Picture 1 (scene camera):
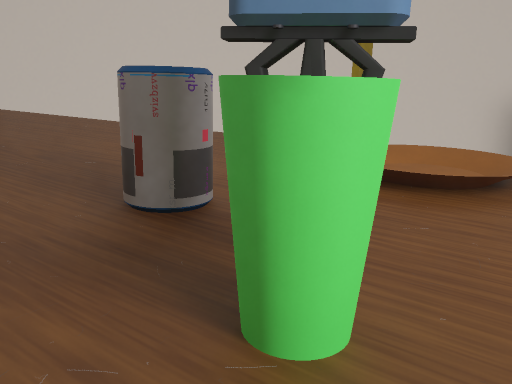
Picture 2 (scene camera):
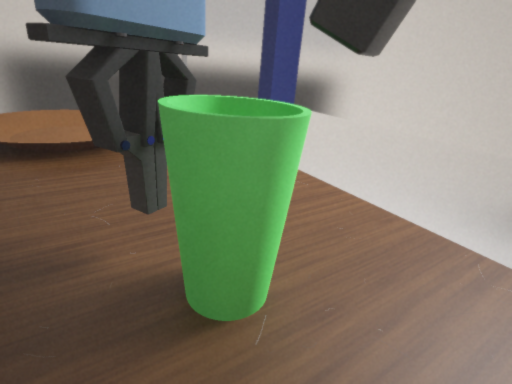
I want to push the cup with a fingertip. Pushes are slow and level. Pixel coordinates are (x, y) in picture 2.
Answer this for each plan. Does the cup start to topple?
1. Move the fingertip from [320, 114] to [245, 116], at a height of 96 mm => Yes.
